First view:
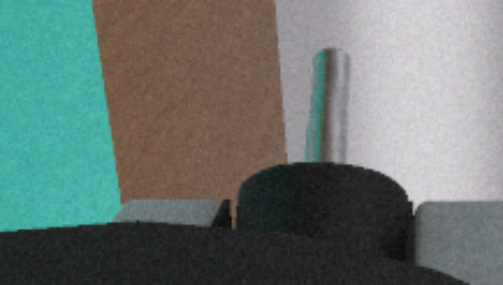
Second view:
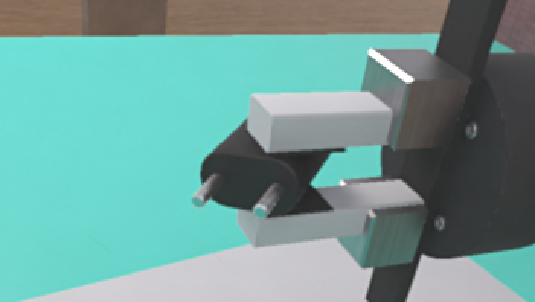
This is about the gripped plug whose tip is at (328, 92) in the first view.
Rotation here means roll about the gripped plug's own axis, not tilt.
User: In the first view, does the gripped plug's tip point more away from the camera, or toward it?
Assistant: Away
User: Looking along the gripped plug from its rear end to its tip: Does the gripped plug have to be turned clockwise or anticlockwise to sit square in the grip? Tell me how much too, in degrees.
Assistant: 8° anticlockwise
